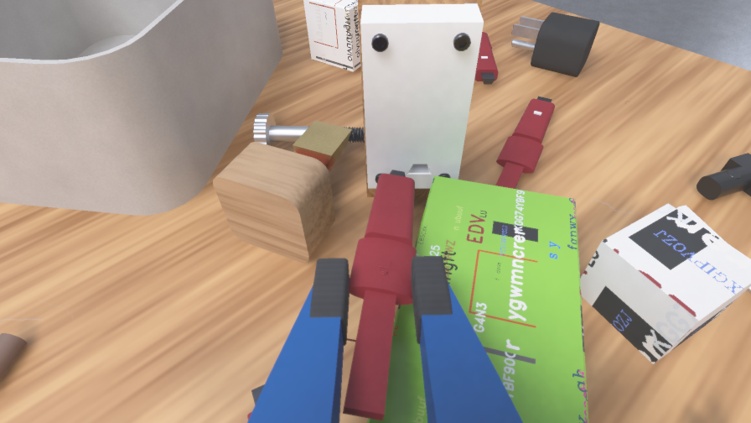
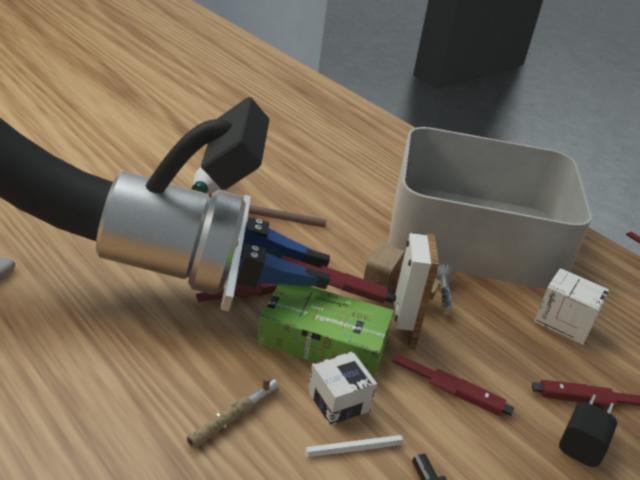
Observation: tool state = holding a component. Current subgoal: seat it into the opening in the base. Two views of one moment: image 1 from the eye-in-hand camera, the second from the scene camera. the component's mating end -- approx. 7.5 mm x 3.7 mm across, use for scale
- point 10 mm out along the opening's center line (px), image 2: (384, 304)

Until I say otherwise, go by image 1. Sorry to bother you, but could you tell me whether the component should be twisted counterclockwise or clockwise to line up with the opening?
Counterclockwise
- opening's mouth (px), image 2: (397, 305)

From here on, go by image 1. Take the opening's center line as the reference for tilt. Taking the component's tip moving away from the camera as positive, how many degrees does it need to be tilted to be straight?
-11°

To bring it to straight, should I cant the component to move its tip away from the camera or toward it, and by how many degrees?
Tip toward the camera, 11°
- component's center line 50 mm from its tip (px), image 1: (384, 266)
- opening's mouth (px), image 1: (419, 169)
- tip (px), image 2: (393, 298)
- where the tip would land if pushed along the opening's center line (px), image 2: (397, 299)
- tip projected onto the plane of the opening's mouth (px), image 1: (397, 169)
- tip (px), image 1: (397, 174)

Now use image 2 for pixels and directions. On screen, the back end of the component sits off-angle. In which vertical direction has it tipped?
Up

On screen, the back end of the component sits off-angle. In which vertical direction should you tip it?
Down
